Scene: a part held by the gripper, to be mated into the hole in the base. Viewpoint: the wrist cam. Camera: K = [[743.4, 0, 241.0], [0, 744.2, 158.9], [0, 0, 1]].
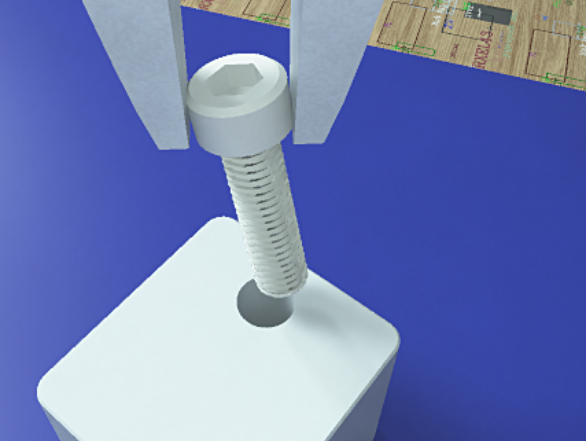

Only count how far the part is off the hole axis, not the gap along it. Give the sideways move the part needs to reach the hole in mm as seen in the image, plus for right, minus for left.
-3.5 mm

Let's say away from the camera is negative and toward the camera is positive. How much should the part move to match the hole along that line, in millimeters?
+1.4 mm

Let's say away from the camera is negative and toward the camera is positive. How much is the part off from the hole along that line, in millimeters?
-1.4 mm

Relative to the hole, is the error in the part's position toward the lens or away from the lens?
Away from the lens

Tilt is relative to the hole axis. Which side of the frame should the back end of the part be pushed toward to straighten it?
Right

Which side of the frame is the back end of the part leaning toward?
Left

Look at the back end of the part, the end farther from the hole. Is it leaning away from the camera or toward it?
Away

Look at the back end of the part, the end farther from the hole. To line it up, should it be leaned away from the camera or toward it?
Toward it
